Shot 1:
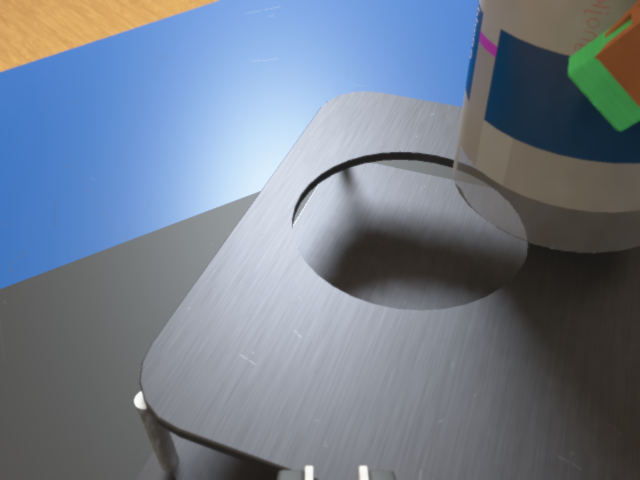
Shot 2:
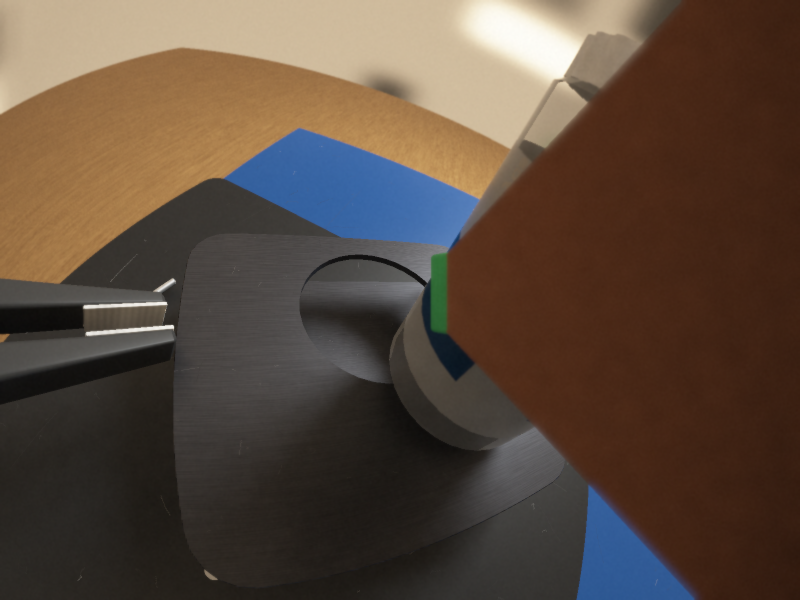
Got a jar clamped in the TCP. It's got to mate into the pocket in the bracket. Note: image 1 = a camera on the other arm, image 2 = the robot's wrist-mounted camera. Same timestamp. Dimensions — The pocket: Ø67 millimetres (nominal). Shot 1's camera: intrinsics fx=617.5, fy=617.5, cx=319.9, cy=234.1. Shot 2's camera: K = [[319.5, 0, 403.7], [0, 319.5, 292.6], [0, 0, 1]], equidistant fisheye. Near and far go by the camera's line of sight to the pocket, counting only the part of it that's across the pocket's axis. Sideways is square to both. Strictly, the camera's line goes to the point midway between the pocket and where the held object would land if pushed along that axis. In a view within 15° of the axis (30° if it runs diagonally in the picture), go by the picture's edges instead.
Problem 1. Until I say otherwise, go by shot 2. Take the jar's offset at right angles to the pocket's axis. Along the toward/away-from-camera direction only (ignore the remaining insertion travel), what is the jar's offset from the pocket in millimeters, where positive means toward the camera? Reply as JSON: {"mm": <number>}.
{"mm": 9.0}
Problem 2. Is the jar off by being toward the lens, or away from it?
Toward the lens, 9.0 mm.
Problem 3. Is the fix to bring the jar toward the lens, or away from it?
Away from the lens, 9.0 mm.
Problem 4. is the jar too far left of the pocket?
no
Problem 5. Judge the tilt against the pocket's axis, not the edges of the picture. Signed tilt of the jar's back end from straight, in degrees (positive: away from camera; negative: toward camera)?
+1.6°
